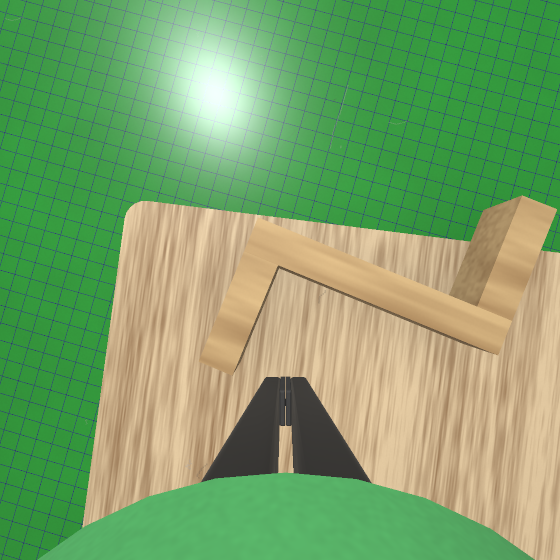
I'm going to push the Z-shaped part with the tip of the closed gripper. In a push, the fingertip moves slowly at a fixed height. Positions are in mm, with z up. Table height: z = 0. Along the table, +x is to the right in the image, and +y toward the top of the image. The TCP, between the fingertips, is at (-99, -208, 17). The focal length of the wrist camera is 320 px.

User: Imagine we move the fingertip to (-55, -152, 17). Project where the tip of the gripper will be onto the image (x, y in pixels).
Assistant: (388, 263)

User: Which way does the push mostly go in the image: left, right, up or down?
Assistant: up

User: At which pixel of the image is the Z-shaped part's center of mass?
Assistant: (368, 285)

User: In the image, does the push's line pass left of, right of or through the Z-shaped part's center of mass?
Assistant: Through it

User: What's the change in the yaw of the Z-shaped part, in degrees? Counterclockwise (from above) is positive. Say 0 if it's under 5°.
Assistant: 0
